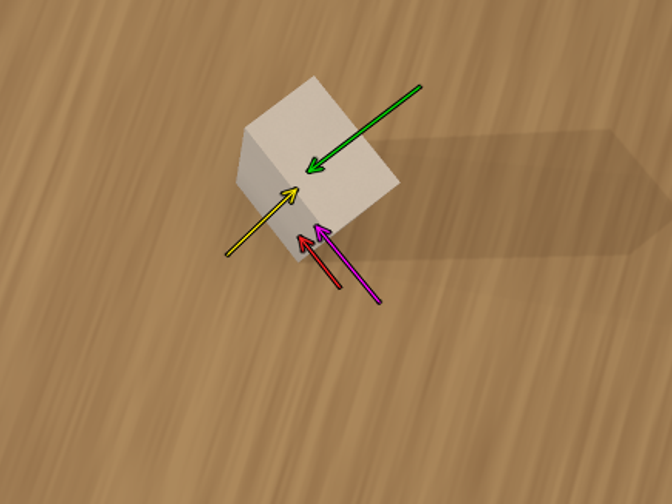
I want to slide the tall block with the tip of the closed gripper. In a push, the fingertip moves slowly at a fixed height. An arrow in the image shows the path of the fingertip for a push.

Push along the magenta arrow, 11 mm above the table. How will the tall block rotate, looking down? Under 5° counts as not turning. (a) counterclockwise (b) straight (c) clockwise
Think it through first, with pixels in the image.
The push goes from (379, 302) to (316, 226).
In the image, it goes mostly up.
The center of mass is at (304, 182). Projected to the push's height, it's at (294, 199).
The push's line passes through the center of mass.
Pushing up, through the center of mass, slides it with almost no turn.
Answer: b
